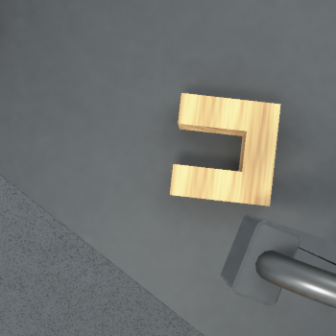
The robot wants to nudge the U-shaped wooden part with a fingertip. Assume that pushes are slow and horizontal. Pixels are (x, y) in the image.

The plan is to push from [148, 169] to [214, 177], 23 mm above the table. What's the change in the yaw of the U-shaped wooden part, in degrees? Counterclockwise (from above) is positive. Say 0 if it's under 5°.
27
